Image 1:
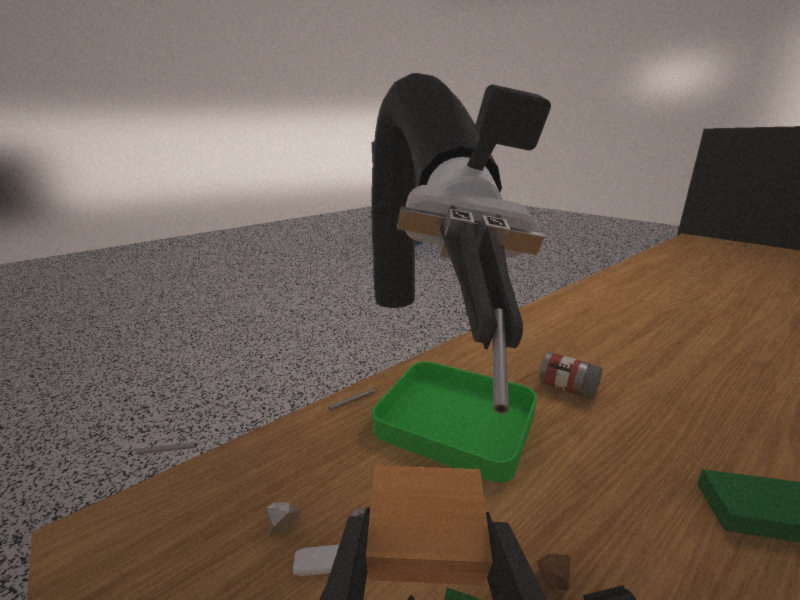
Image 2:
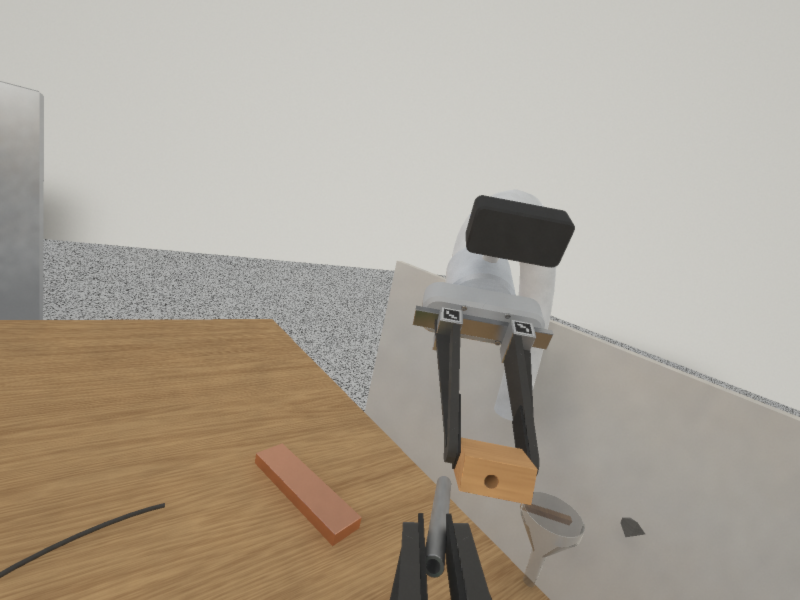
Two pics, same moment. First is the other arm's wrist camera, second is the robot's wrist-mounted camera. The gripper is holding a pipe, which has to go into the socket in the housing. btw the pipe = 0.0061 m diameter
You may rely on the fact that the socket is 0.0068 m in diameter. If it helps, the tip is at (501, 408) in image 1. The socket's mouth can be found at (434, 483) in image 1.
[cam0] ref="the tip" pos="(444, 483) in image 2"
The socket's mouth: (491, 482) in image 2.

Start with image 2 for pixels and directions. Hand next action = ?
Tilt the pipe's rear end 6 degrees right and 6 degrees farther from the camera, pivoting on its tip. Shift the pipe 21 mm right and 19 mm farther from the camera. Then push it straight in.
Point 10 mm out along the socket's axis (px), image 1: (433, 457)
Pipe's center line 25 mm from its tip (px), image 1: (499, 362)
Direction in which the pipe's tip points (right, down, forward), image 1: [-0.17, 0.62, -0.77]
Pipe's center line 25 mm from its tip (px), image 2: (440, 509)
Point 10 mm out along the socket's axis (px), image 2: (495, 491)
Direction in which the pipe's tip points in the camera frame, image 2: [0.16, 0.08, 0.98]
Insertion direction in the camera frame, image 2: [0.03, 0.02, 1.00]
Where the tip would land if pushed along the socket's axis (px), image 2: (439, 457)
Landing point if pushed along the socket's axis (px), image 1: (514, 475)

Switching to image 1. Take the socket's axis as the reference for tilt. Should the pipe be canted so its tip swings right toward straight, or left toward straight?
Right
